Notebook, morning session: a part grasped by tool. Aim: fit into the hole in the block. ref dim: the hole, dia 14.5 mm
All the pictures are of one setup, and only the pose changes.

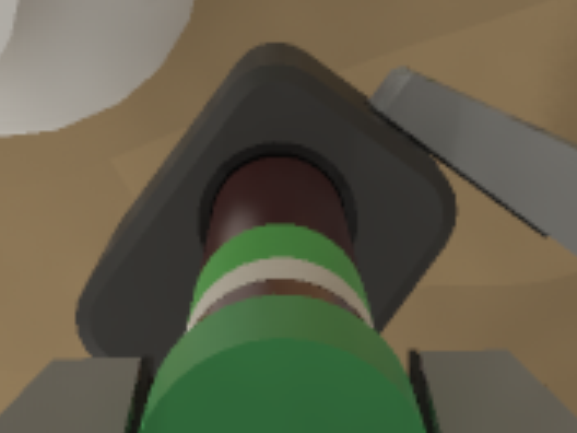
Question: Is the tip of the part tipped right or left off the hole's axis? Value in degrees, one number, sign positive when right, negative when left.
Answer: 0
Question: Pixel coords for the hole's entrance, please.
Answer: (277, 221)
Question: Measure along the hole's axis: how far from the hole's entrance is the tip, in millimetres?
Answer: Can't tell exactly from nearly end-on: about 0 to 16 mm. A side view would help.

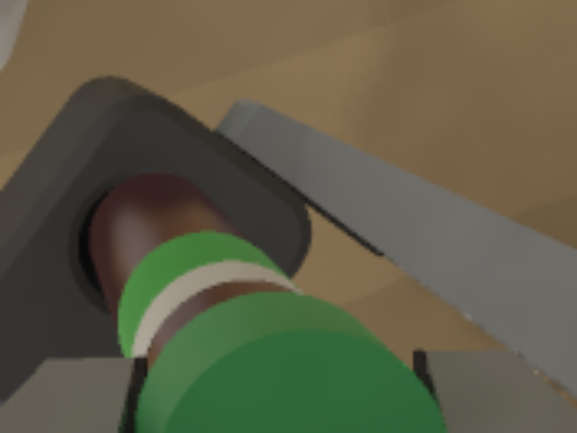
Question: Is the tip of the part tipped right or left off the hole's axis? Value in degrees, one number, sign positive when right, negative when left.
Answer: +2
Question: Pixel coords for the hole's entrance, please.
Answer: (145, 246)
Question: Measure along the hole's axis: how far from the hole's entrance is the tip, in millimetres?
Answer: Can't tell exactly from nearly end-on: about 5 to 24 mm. A side view would help.
